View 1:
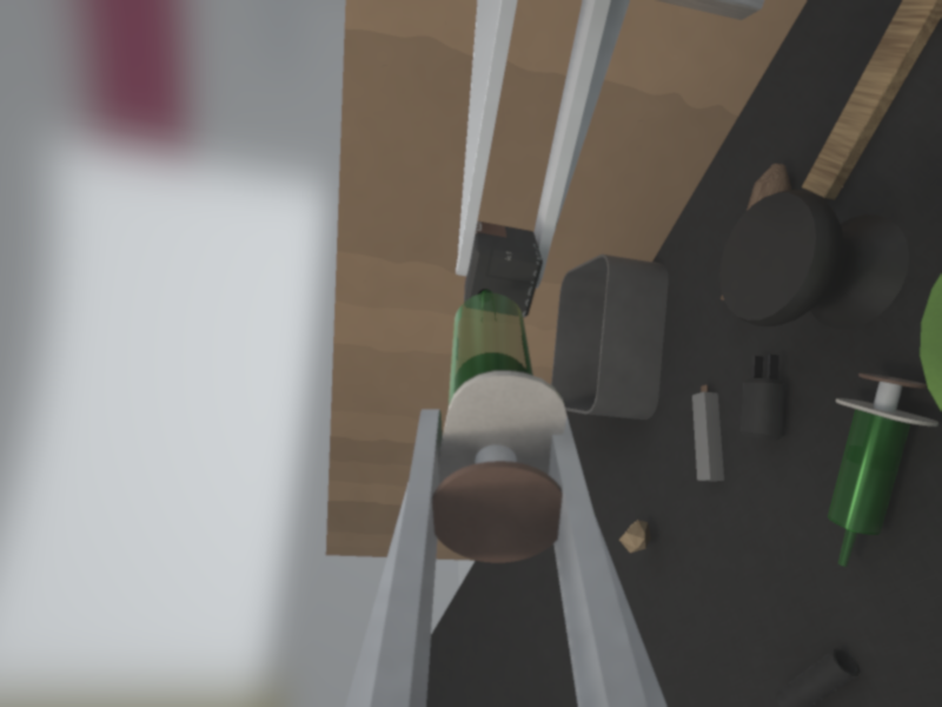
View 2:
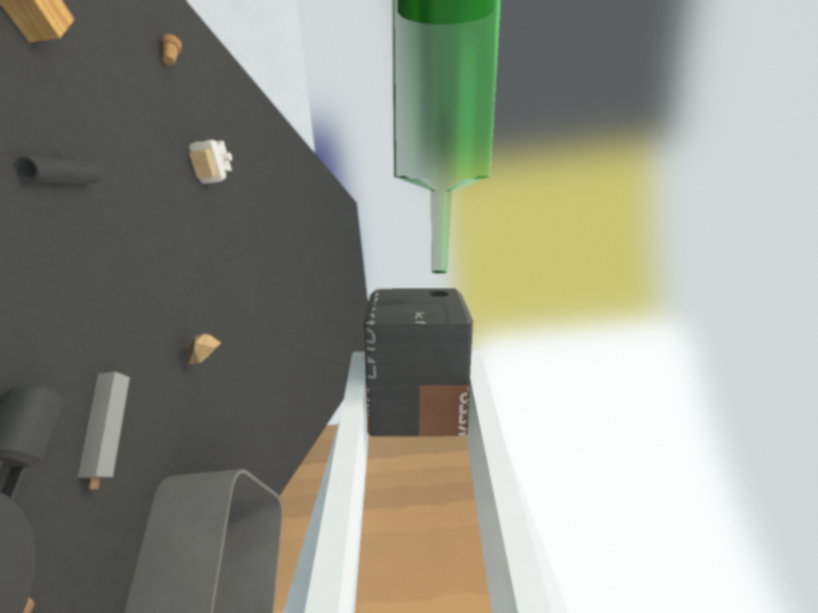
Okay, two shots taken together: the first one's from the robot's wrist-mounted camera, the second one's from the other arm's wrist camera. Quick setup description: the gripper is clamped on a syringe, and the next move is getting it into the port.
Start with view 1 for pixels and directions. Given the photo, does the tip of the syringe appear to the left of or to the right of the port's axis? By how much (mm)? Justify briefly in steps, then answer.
Tip at [487, 294], port at [485, 295]
Gap along the axis ≈ 6.4 mm
Pushed straight in, it lands at [487, 286]
Its miss has a component of 2.4 px to the right
Scale that way ≈ 2.87 px/mm
Offset = 2.4 / 2.87 = 0.8 mm
Final answer: right, 0.8 mm
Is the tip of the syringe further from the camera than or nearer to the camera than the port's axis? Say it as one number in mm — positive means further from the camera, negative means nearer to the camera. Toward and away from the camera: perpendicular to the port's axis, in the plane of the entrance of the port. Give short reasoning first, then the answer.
View 1: tip at [487, 294], port at [485, 295]
View 2: tip at [439, 272], port at [437, 293]
Let g be the gap along the axis, d the offset away from view 1's camera, and s the offset to the right in view 1
s ≈ 0.8 mm
In view 1 it looks -0.4 mm out along the axis: 0.43 g + 0.9 d = -0.4
In view 2 it looks 5.1 mm out along the axis: 0.96 g + 0.27 d - 0.09 s = 5.1
Solving: g = 6.4 mm, d = -3.5 mm
Final answer: -3.5
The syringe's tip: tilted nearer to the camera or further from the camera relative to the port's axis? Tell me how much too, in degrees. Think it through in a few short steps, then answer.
If it were straight, the syringe would be seen about 25° from end-on
It's seen about 25° from end-on
Its back end leans 25 - 25 = 0°
Final answer: 0°
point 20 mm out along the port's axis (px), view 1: [486, 322]
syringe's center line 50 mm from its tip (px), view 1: [491, 378]
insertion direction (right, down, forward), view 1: [0.01, -0.53, 0.85]
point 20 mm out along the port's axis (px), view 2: [439, 211]
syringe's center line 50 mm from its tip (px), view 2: [445, 26]
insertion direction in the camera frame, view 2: [0.00, 0.95, 0.33]
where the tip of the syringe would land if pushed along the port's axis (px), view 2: [438, 298]
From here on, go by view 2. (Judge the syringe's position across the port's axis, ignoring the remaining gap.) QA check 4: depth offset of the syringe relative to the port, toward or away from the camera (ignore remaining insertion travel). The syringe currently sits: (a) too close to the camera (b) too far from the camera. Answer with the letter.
a
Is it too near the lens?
Yes
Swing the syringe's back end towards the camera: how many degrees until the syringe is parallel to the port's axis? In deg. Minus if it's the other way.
0
